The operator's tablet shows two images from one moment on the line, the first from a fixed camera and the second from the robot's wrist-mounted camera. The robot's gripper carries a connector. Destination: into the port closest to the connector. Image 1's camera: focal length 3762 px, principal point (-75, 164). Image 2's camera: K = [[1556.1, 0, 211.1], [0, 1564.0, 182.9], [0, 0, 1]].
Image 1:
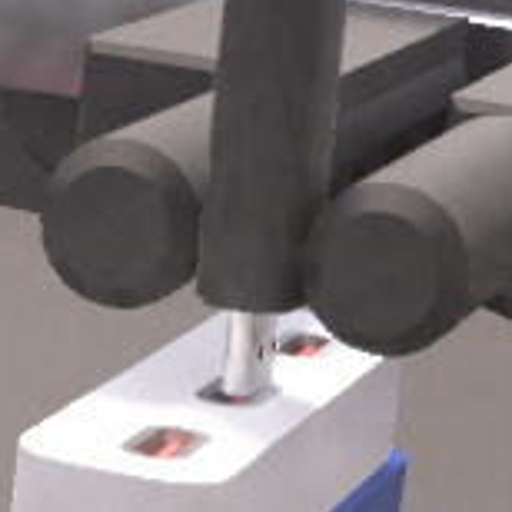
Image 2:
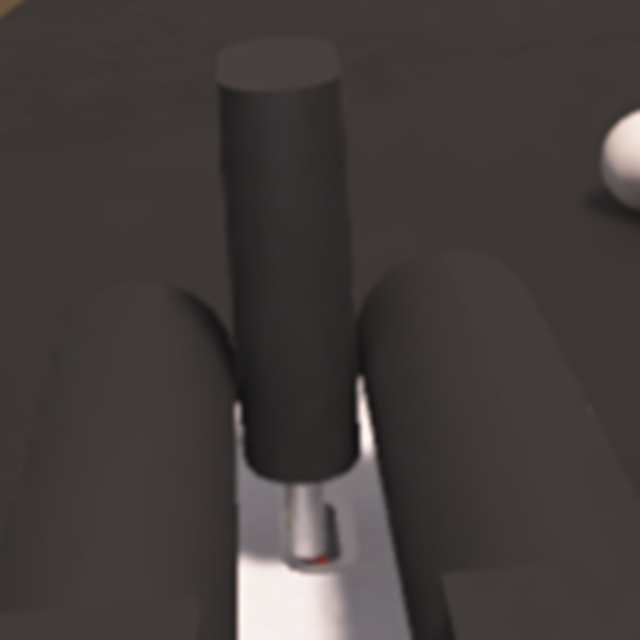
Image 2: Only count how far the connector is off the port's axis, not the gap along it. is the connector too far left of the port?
yes
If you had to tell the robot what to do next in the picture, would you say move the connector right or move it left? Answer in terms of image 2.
I'd say move it right.
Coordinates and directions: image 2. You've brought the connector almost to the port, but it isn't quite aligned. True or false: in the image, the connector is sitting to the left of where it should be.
True
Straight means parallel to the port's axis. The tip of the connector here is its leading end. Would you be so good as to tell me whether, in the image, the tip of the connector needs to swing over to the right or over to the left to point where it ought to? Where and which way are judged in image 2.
It needs to swing 2° over to the right.
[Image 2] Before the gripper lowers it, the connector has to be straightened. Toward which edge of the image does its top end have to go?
Left
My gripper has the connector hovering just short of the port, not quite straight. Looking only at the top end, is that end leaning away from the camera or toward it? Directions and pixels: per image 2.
Toward the camera.
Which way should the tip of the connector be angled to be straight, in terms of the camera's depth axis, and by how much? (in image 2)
Toward the camera, 3°
